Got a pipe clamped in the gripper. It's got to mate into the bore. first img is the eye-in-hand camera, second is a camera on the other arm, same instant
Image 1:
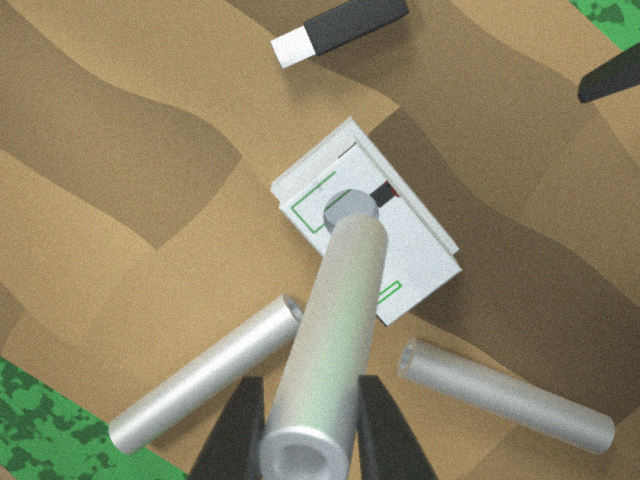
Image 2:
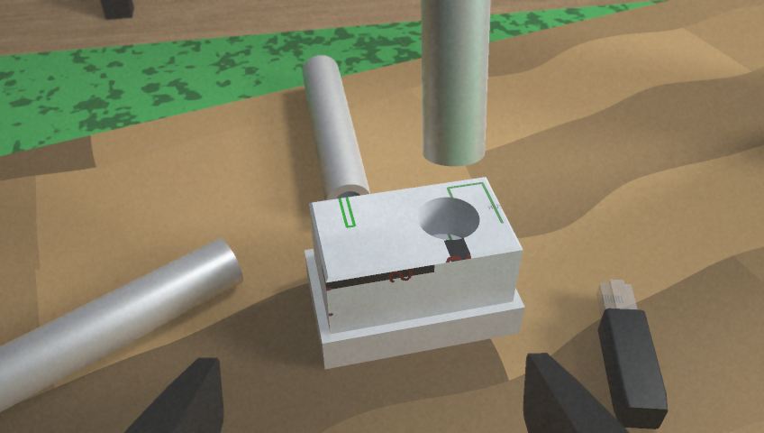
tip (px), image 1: (359, 239)
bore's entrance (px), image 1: (351, 216)
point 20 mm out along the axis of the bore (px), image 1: (354, 231)
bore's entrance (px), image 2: (448, 217)
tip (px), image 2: (453, 152)
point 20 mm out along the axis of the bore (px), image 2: (452, 173)
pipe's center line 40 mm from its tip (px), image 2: (455, 25)
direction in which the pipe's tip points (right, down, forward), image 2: [0.04, 0.87, 0.50]
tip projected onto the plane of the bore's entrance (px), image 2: (447, 220)
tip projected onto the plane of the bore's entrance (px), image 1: (354, 215)
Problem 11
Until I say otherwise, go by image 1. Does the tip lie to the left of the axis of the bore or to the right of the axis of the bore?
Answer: right
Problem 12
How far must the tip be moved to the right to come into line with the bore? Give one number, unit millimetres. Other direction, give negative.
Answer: -1.2
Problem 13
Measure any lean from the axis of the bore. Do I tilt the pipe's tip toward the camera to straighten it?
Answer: No.
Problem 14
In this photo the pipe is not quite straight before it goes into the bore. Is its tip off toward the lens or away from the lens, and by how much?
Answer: Toward the lens, 5°
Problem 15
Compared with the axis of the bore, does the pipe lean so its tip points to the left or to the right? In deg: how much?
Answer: right, 12°
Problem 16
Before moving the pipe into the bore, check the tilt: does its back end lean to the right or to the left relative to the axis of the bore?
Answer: left
